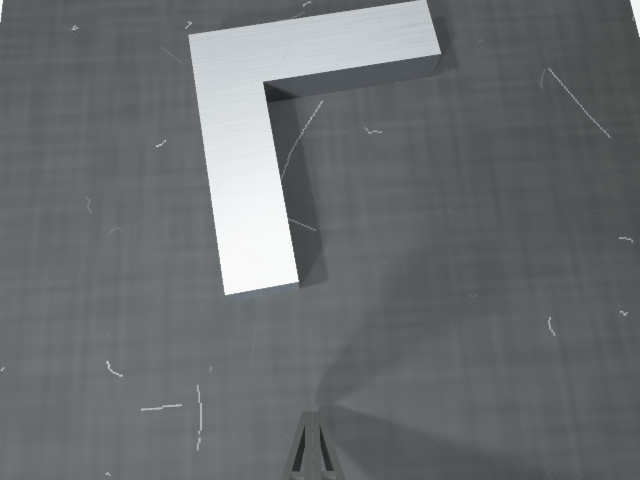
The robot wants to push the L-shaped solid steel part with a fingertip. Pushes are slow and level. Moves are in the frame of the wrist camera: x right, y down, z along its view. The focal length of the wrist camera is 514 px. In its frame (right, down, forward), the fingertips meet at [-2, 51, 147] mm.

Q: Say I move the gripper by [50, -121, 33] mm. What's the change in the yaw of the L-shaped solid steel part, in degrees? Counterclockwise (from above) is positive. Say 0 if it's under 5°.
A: 0
